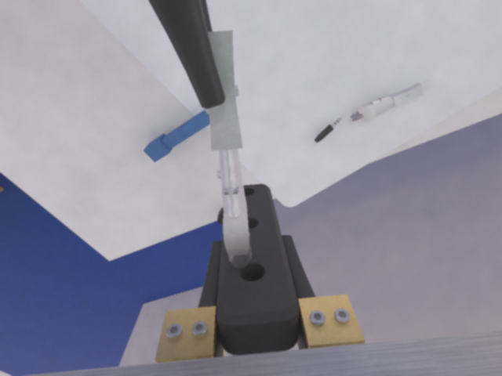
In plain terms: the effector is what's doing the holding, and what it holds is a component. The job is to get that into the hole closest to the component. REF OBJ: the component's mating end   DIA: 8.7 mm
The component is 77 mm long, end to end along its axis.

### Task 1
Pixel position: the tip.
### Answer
(240, 262)
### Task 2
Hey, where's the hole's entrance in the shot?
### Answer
(252, 271)
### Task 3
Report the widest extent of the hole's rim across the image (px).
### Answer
26
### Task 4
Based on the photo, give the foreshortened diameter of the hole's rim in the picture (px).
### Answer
18
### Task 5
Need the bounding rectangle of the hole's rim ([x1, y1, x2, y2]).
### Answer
[239, 262, 265, 281]
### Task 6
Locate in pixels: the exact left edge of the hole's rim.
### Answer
(239, 273)
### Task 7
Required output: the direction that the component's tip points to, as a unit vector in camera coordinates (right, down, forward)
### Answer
[0.06, 0.89, 0.45]
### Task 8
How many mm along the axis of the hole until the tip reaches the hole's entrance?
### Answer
2.2 mm
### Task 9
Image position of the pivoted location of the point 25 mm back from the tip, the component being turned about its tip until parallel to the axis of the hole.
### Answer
(234, 206)
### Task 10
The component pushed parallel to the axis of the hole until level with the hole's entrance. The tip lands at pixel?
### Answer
(241, 267)
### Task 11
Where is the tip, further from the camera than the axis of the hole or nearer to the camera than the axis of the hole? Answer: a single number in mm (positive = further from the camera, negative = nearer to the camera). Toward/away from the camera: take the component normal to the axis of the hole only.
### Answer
3.2
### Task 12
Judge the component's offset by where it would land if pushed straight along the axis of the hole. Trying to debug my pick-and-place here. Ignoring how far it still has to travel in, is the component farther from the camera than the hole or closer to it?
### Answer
Farther
